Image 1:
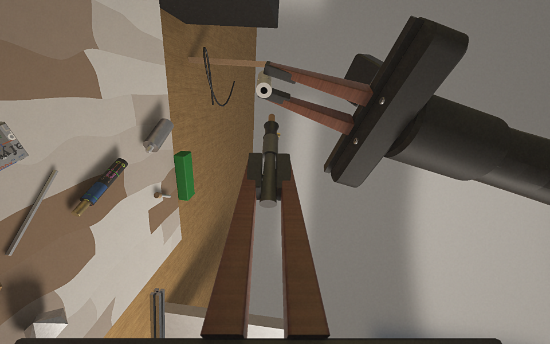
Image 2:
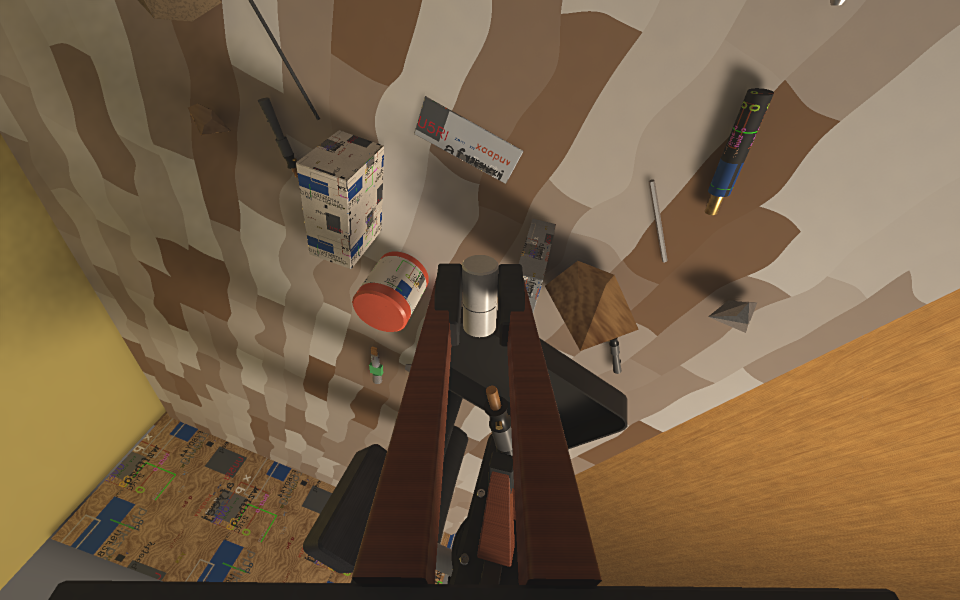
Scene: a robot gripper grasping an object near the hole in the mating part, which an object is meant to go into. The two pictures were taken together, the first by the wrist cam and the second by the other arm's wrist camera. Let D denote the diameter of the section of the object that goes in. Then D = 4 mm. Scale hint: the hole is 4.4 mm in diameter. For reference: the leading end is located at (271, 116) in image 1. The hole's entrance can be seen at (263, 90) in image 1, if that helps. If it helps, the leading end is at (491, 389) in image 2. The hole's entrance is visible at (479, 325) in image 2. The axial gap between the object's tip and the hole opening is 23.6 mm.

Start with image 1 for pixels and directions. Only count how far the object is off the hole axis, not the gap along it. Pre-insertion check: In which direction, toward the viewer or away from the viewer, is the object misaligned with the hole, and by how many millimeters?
Away from the viewer, 5.7 mm

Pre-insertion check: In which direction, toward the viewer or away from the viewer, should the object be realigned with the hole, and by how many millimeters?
Toward the viewer, 5.7 mm
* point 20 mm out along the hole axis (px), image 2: (479, 367)
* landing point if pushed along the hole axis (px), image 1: (272, 99)

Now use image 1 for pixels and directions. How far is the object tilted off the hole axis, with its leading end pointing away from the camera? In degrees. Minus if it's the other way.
-12

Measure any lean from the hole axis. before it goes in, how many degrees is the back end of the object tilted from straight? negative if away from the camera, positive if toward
-12°
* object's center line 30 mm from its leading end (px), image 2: (505, 440)
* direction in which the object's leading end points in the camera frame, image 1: [0.02, -0.82, 0.57]
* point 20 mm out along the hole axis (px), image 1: (262, 104)
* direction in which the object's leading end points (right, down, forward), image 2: [-0.20, -0.79, -0.57]
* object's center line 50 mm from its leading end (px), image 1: (268, 186)
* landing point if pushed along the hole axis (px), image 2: (493, 340)
